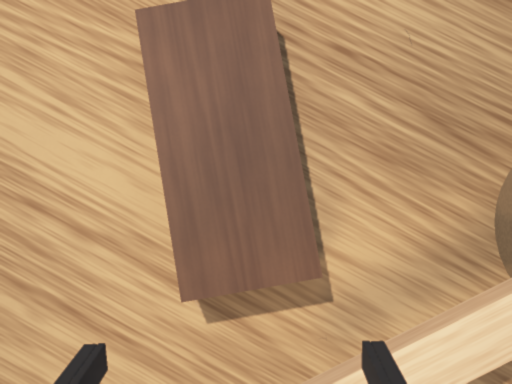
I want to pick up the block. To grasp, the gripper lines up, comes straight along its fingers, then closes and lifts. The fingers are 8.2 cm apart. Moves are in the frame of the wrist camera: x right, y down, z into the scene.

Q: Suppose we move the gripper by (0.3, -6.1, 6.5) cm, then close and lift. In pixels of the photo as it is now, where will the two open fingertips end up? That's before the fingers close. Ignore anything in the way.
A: (162, 176) and (331, 173)

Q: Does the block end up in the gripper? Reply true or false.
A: true

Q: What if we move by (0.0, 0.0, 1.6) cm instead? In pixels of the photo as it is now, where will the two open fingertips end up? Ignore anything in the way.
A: (123, 338) and (349, 336)

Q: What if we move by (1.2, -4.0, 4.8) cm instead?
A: (174, 221) and (360, 218)
